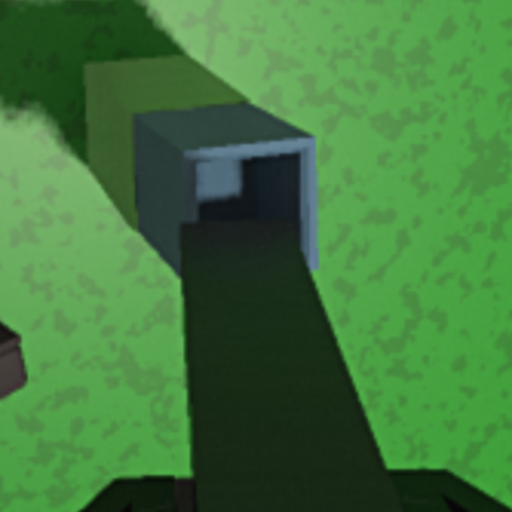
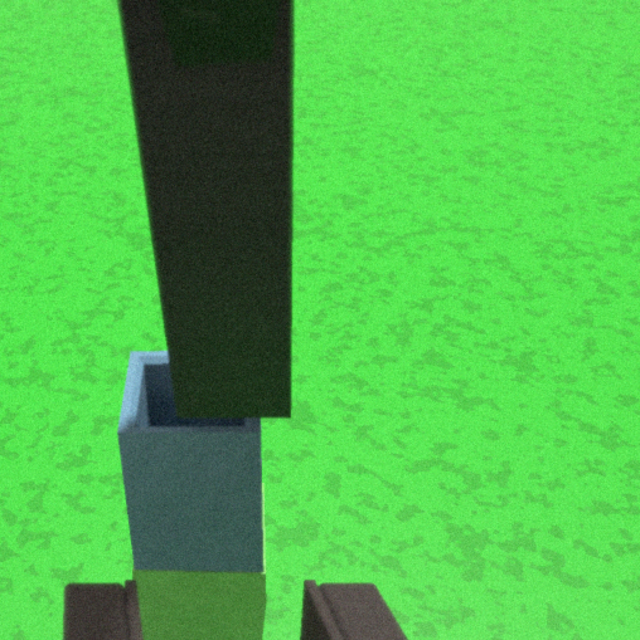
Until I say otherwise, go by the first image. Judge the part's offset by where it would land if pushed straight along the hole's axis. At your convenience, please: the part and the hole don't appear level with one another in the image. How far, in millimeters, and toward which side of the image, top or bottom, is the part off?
Toward the bottom, 6.4 mm
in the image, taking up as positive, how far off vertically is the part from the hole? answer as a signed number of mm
-6.4 mm
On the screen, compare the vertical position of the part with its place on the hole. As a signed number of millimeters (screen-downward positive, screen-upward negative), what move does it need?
-6.4 mm
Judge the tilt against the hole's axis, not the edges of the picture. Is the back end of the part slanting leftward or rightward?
It slants leftward.
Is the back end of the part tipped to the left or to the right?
left
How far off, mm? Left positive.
4.3 mm
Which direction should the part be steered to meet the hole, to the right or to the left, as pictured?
It should be steered to the right.
